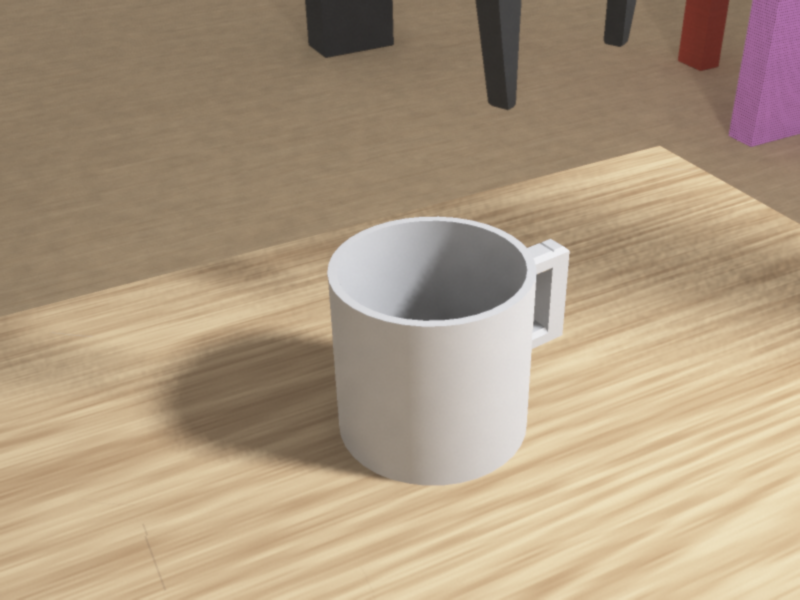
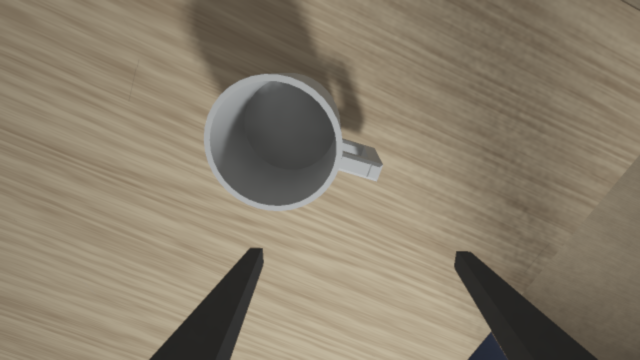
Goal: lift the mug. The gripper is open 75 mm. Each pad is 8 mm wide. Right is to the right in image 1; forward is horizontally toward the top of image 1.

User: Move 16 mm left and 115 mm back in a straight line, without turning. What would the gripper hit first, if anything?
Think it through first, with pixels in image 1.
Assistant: Path of the gripper's tip: (562, 73) to (564, 226)
Height above the table: 149 mm to 149 mm
Nothing is in the way.
Answer: Nothing
